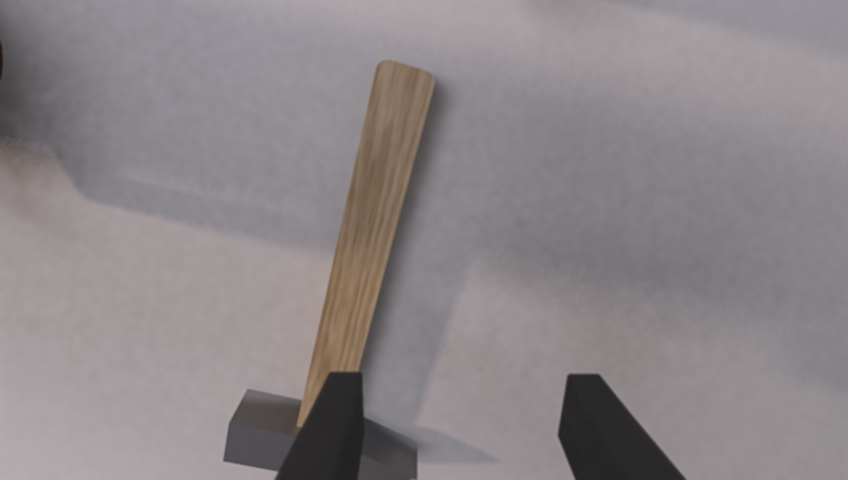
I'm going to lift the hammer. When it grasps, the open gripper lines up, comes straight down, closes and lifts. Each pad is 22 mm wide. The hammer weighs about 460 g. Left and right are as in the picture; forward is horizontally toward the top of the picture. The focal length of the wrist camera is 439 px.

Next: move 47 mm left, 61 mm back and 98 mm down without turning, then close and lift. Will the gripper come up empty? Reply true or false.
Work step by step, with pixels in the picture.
Open fingertips: (301, 367) and (404, 368)
Their height above the table: 5 mm
Way in: clear.
The fingers overlap it by 15 mm from their tips.
Width at the pads: 31 mm
Once gripped, the pads press on it head-on.
Weight: about 460 g
Center of mass: (315, 422), 30 mm horizontally from the middle of where it's gripped
The pads can hold that.
Answer: false
